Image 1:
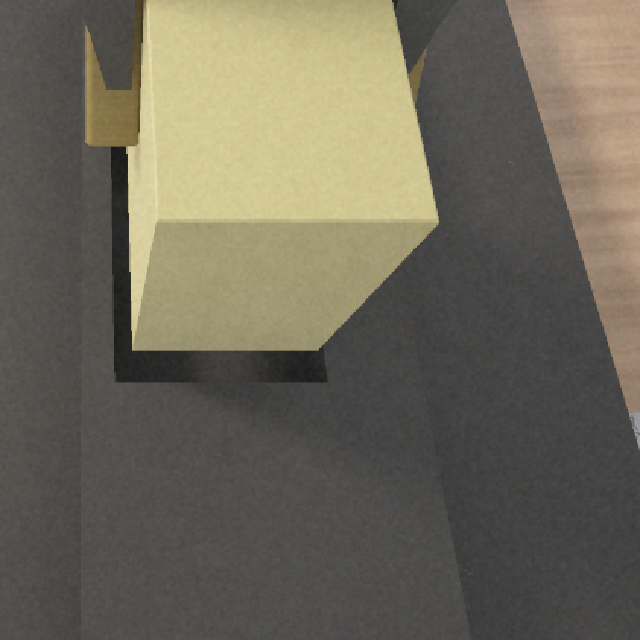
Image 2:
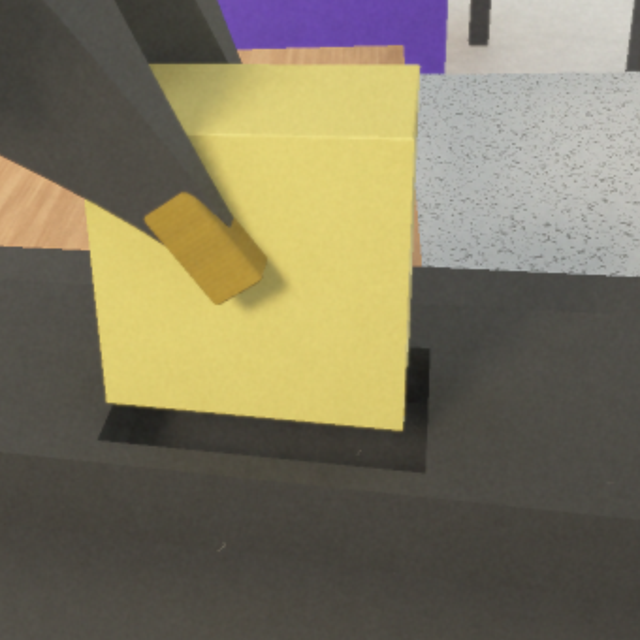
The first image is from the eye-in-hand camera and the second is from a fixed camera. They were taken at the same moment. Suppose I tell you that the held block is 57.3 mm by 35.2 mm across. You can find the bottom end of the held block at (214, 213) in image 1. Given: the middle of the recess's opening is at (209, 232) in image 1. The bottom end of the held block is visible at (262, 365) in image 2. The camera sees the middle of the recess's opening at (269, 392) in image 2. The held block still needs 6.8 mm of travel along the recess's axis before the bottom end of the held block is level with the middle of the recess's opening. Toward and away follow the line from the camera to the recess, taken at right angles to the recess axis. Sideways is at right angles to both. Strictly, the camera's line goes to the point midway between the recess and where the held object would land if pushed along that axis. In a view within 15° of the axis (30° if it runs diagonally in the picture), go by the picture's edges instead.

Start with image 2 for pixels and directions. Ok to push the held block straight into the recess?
Yes. It's lined up and straight, so guide it straight in.
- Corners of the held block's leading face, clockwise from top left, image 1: (125, 96), (284, 96), (317, 350), (132, 350)
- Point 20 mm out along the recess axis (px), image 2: (266, 311)
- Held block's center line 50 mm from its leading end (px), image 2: (255, 142)
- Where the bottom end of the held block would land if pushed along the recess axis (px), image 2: (263, 392)
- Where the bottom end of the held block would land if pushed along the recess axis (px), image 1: (209, 227)
